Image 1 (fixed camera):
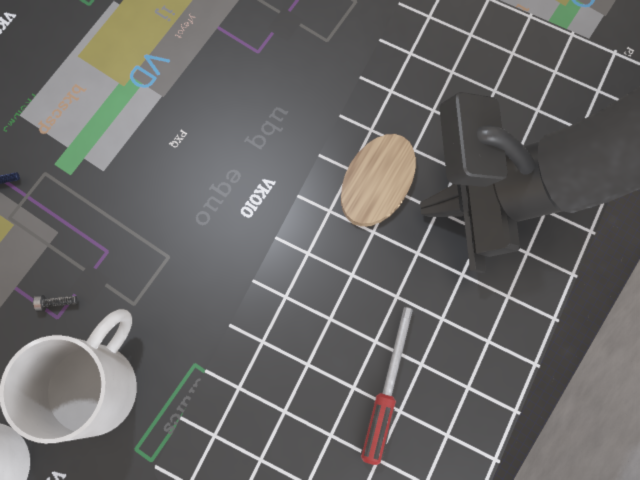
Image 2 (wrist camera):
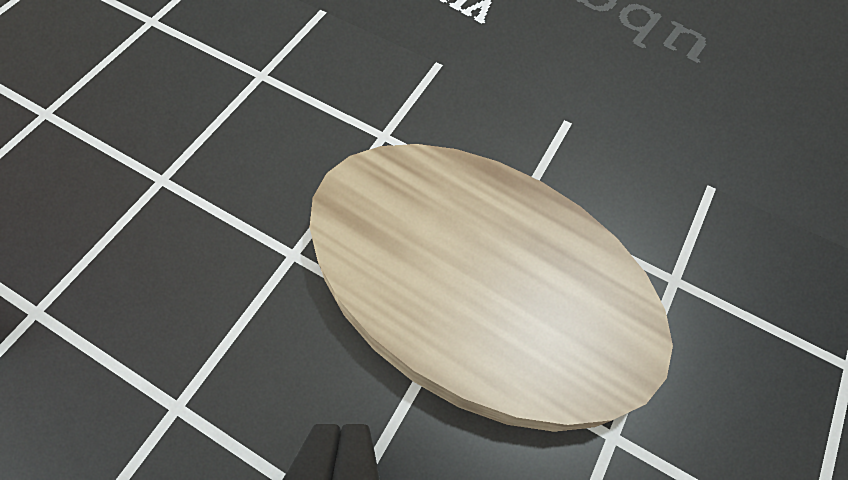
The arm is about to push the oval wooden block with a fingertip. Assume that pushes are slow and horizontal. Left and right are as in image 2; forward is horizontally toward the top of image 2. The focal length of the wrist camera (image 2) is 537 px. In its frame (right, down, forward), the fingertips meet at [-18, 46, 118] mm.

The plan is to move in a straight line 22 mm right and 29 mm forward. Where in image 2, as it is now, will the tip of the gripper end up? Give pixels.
[441, 325]

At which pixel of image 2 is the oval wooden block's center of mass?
[479, 276]

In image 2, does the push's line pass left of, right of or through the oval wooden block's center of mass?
Through it

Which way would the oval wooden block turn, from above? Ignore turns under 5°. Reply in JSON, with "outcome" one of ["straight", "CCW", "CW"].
{"outcome": "straight"}
